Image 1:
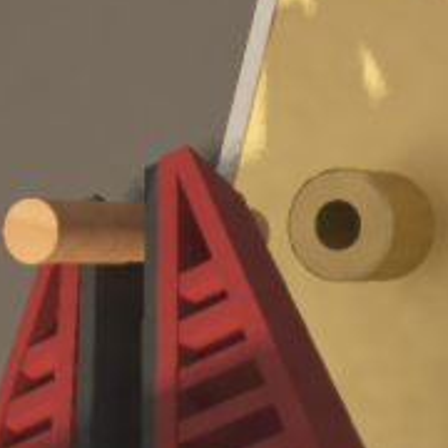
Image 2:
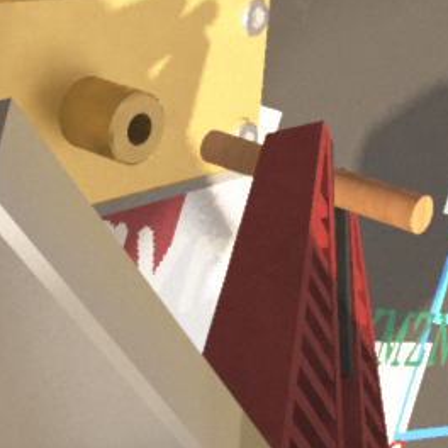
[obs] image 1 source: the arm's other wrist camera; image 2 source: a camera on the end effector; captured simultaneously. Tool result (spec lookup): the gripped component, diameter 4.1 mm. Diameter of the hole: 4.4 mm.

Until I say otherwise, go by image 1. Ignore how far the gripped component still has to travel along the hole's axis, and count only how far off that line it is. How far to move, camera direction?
2 mm toward the camera.
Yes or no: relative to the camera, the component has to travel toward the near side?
Yes
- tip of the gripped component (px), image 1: [246, 233]
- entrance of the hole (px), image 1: [337, 225]
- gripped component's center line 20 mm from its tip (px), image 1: [113, 232]
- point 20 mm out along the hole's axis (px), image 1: [227, 222]
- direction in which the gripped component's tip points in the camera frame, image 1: [0.50, 0.01, 0.86]
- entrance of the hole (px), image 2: [139, 129]
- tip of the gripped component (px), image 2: [212, 146]
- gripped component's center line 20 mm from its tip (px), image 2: [345, 189]
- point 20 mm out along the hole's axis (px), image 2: [257, 168]
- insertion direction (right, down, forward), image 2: [-0.79, -0.25, 0.56]
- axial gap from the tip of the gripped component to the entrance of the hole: 14 mm
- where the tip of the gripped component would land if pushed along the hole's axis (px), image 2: [133, 120]
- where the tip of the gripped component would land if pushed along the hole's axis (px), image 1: [319, 234]
